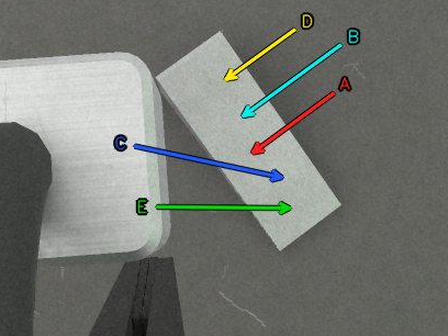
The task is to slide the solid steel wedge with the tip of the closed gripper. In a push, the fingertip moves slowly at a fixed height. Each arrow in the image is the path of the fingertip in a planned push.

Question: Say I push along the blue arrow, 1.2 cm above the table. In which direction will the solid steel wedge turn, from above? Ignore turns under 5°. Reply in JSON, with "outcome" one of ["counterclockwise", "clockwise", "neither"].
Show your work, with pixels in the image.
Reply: The push goes from [135, 146] to [281, 177].
In the image, it goes mostly right.
The center of mass is at [233, 123].
The push's line passes below the center of mass.
Pushing right, below the center of mass, turns it counterclockwise.
Answer: {"outcome": "counterclockwise"}
